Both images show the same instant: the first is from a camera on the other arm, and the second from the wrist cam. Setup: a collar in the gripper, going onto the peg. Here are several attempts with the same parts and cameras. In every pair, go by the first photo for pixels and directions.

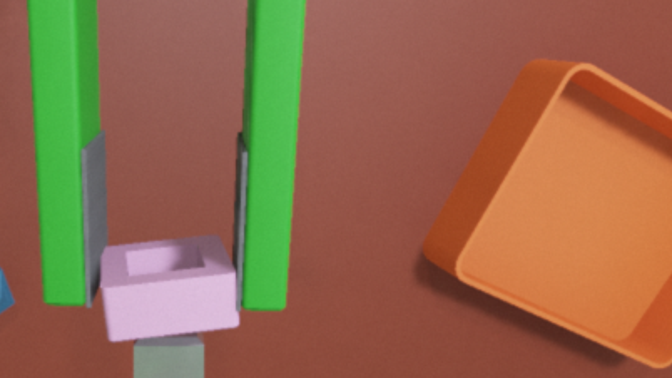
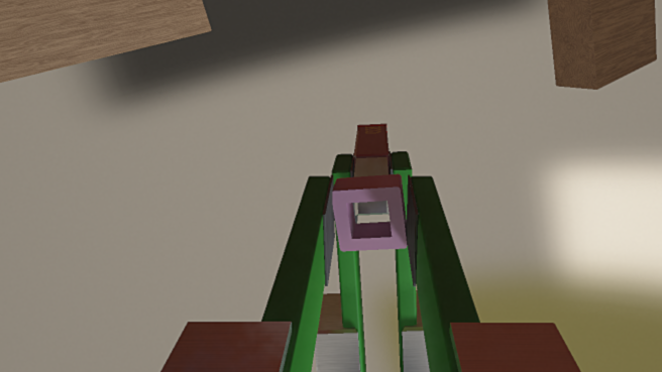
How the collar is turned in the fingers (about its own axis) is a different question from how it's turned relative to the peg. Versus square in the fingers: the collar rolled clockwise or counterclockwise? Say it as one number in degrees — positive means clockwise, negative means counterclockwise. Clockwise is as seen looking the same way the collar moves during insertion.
-7

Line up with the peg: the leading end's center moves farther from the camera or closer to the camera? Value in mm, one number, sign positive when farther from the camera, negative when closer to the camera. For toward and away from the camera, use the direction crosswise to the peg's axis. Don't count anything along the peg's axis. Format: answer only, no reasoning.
0.3

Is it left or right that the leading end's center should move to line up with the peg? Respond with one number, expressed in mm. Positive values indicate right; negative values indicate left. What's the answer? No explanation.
-0.1

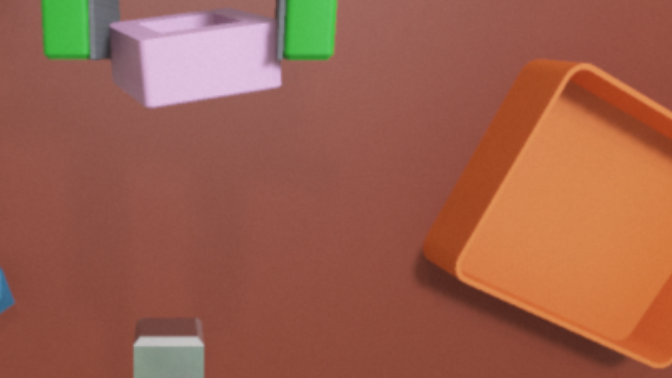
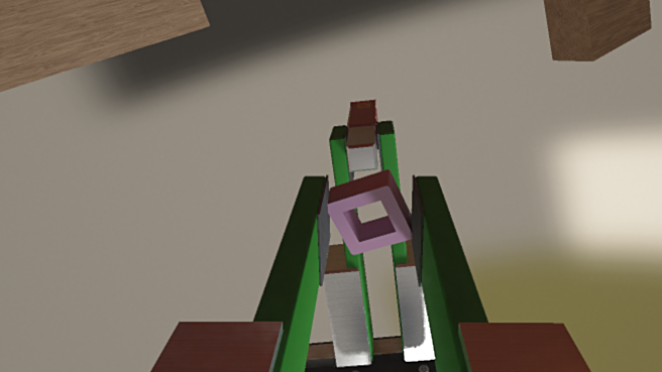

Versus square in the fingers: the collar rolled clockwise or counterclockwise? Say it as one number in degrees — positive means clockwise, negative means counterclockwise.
-23

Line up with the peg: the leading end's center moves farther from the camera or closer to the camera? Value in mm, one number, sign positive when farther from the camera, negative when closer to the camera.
0.0

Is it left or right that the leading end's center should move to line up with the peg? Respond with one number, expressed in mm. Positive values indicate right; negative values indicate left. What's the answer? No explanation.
-3.7

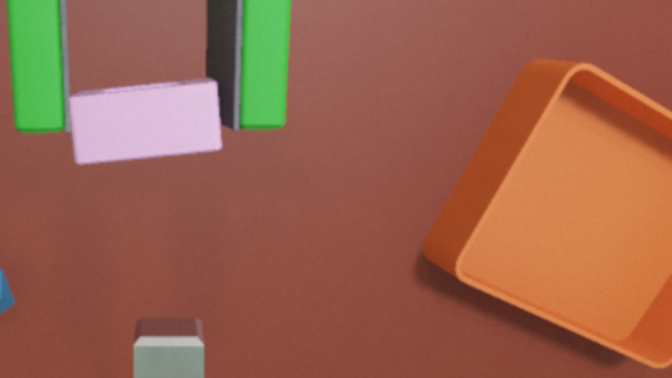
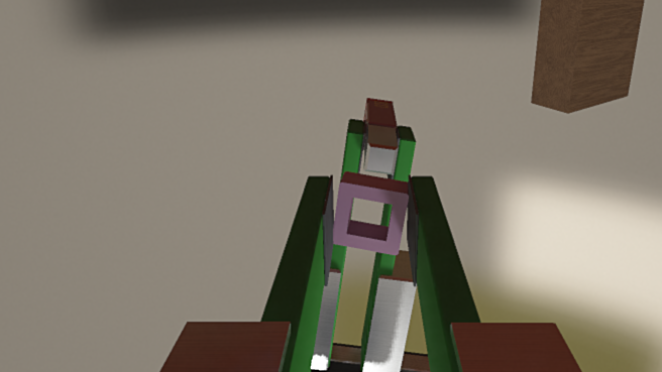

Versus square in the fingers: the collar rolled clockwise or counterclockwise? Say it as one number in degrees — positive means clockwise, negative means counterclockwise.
8

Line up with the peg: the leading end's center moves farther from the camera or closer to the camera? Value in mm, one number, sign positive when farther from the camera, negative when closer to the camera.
3.9

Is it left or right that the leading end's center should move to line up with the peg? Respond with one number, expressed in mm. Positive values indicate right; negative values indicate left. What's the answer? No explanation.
2.9

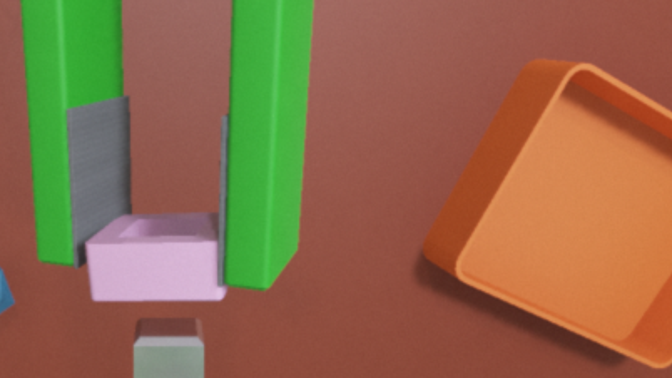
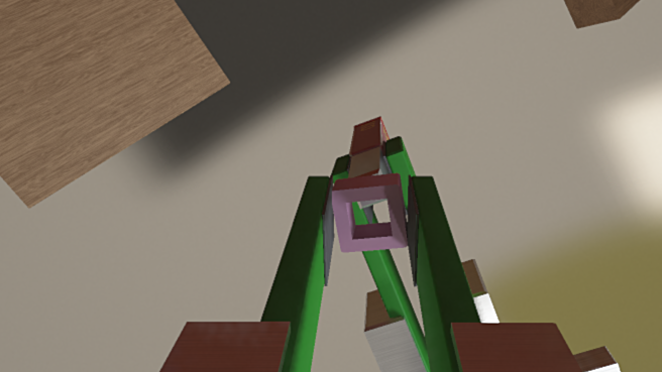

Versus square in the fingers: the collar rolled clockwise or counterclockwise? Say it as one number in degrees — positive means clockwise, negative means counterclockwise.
-9

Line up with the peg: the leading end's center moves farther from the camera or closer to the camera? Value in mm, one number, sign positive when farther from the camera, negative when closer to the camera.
1.8

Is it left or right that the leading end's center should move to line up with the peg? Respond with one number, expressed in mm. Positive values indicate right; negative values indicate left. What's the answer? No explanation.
-0.1
